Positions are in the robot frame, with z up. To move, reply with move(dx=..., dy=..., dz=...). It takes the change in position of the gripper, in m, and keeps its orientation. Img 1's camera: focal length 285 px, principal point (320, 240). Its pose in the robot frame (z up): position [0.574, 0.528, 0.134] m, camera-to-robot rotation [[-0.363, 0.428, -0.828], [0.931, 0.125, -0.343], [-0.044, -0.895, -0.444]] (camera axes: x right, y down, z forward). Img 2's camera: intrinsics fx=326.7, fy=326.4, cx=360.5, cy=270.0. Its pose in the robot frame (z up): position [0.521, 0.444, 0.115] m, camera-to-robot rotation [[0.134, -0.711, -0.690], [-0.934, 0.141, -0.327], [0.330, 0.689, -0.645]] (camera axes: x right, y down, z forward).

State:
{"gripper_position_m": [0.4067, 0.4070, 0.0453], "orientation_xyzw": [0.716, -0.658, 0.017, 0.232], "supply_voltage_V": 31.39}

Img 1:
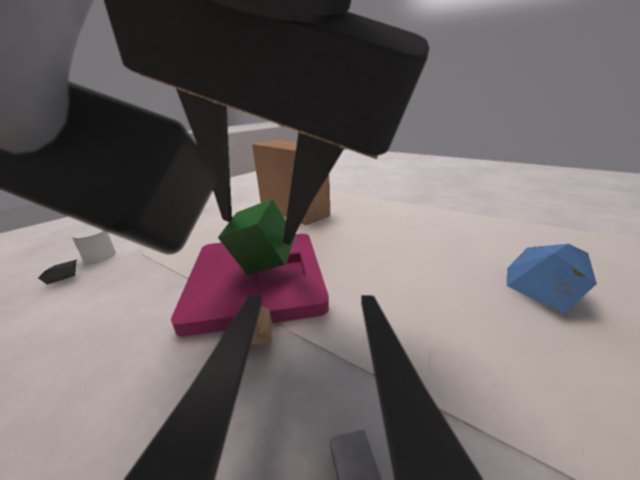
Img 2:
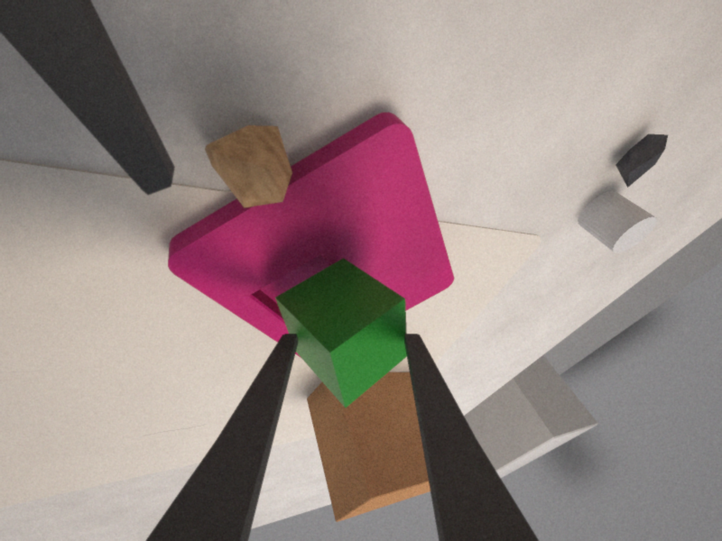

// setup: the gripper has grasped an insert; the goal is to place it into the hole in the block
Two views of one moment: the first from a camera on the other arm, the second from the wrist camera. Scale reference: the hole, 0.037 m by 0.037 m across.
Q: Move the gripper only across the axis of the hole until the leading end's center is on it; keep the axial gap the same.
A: move(dx=-0.0051, dy=0.0033, dz=0.0000)
